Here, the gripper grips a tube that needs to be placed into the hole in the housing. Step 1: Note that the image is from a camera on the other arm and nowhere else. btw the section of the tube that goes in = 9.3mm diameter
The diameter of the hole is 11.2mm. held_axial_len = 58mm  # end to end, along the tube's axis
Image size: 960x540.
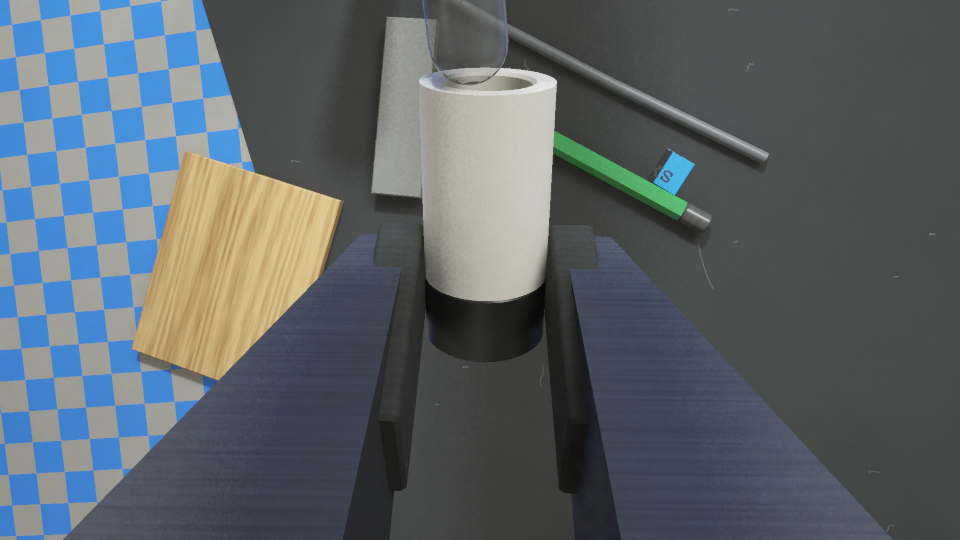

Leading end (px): [472, 83]
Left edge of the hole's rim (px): [442, 80]
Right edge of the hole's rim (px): [533, 80]
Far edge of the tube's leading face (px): [472, 81]
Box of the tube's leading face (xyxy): [464, 81, 480, 85]
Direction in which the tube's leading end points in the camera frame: [0.10, 0.87, 0.48]
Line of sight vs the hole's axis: 79 deg
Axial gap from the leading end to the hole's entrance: 0.3 mm
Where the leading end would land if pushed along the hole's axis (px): [472, 85]
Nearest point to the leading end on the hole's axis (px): [487, 78]

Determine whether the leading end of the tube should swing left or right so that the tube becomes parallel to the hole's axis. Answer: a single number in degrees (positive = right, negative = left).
-6

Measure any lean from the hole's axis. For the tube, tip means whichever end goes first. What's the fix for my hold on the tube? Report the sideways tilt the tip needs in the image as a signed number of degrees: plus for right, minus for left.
-6°

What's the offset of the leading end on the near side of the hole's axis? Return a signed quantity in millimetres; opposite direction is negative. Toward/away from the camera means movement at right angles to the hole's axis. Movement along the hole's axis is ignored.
+3.1

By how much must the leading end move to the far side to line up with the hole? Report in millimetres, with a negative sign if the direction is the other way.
+3.1
